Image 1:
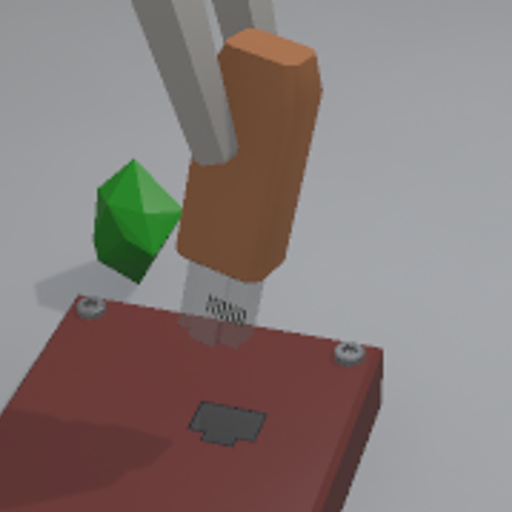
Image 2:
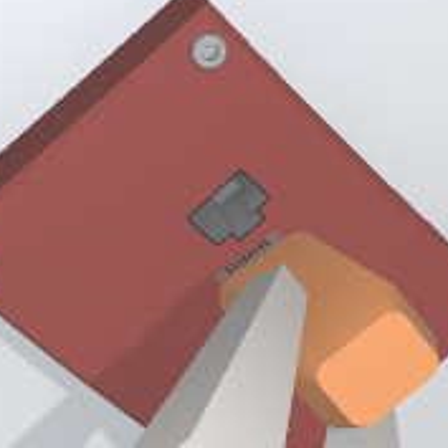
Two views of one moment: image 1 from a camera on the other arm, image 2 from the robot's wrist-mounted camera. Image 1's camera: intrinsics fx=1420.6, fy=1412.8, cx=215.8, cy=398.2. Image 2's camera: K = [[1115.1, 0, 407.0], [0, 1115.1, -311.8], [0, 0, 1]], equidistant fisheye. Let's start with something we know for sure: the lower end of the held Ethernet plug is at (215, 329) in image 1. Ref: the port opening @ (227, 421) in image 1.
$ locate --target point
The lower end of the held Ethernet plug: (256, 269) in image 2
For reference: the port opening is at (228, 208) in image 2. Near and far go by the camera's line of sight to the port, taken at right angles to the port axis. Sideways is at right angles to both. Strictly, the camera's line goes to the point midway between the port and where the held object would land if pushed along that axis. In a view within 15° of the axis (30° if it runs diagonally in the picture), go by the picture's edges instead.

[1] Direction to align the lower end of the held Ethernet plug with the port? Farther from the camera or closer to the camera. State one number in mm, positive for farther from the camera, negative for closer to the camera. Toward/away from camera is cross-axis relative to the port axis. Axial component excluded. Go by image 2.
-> -0.3
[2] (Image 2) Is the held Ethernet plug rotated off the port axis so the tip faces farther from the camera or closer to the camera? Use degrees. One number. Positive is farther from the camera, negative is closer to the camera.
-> 12.6
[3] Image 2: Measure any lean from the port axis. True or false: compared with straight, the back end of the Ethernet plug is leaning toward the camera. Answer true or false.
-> true
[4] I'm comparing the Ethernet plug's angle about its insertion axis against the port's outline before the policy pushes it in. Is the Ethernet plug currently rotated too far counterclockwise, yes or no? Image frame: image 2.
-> No.
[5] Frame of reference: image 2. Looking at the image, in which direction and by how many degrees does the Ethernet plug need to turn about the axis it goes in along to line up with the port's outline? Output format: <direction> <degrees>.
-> counterclockwise 9.7
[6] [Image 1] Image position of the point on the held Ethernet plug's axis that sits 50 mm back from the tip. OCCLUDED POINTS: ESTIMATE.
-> (268, 61)
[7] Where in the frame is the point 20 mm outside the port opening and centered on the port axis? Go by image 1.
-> (222, 338)
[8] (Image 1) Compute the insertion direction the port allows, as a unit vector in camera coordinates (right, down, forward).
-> [0.05, 0.74, 0.68]
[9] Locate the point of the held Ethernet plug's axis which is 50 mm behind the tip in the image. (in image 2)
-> (371, 364)
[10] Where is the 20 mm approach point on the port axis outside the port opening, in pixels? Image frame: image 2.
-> (259, 259)
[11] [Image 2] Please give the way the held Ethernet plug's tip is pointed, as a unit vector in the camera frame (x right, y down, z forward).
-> [-0.37, 0.27, 0.89]
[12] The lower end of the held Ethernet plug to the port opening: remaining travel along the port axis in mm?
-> 21.8 mm
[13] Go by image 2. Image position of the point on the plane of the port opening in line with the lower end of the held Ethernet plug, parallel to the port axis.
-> (223, 212)
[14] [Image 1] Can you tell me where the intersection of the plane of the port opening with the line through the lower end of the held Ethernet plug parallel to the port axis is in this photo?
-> (221, 420)
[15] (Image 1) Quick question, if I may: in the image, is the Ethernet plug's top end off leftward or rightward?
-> It is off 12.5° rightward.
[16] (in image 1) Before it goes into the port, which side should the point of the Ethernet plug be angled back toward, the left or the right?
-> It should be angled back toward the right.
